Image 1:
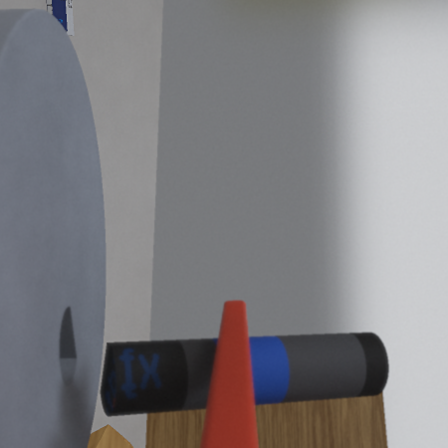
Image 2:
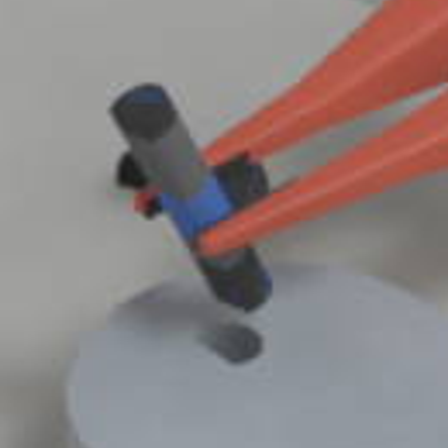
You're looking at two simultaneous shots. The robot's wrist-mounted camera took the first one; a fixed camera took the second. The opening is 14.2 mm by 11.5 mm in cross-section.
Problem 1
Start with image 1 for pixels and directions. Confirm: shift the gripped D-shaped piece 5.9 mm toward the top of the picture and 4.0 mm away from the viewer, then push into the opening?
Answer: No. Swing the gripped D-shaped piece's back end 24 deg toward the viewer, pivoting on its tip. Then make that move, and slide it straight in.
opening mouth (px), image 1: (68, 346)
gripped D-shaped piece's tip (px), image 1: (107, 379)
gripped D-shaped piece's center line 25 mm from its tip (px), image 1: (240, 371)
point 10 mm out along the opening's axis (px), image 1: (124, 345)
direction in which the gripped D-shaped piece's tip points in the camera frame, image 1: [-0.92, -0.03, -0.40]
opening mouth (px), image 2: (229, 344)
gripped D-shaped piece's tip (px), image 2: (244, 294)
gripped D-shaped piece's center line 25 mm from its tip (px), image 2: (195, 208)
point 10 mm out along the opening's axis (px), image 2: (229, 304)
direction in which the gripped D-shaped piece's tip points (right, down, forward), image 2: [0.41, 0.73, 0.55]
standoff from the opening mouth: 7.8 mm
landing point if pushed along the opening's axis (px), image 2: (244, 325)
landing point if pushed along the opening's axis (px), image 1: (62, 380)
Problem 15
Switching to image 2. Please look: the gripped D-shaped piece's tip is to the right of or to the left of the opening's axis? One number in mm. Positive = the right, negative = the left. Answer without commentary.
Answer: 3.0
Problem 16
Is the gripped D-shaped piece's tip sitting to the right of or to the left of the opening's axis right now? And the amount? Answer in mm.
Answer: right, 3.0 mm
